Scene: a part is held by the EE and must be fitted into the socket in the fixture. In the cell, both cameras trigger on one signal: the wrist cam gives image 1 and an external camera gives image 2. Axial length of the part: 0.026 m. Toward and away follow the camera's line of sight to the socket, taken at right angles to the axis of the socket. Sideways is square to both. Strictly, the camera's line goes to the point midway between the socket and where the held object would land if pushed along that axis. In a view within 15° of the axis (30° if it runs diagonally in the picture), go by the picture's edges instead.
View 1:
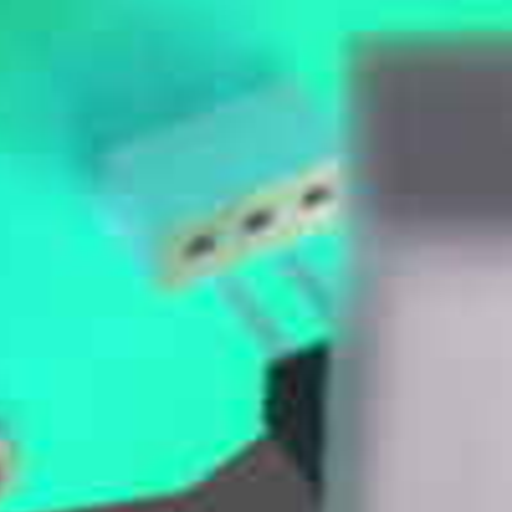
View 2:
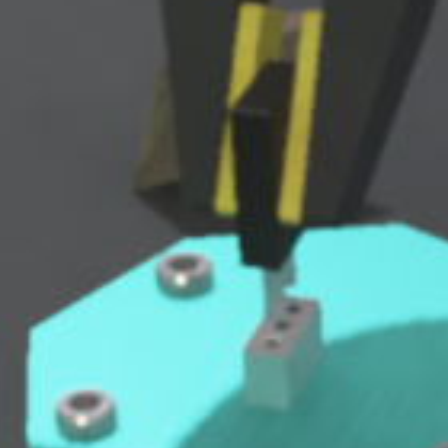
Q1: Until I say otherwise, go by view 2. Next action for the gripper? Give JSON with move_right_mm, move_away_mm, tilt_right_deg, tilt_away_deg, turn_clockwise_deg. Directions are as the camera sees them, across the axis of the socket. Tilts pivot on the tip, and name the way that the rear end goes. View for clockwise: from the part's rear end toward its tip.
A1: {"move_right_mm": 0.0, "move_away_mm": 0.0, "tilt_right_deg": 0, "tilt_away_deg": 0, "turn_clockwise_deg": 0}
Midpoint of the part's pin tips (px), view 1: (286, 256)
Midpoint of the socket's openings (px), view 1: (260, 223)
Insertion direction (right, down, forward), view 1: [-0.50, -0.48, 0.72]
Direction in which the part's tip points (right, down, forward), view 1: [-0.50, -0.48, 0.71]
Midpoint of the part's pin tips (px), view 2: (280, 302)
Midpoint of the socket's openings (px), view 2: (281, 324)
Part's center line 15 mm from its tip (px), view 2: (273, 177)
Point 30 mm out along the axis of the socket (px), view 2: (267, 71)
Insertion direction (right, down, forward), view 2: [0.05, 0.91, 0.42]
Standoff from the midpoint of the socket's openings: 2.7 mm
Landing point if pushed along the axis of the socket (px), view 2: (282, 324)
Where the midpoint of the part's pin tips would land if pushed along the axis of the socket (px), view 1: (259, 223)
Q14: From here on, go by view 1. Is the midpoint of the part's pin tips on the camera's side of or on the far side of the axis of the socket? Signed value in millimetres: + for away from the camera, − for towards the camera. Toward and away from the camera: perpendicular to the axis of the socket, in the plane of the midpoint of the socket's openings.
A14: 0.0
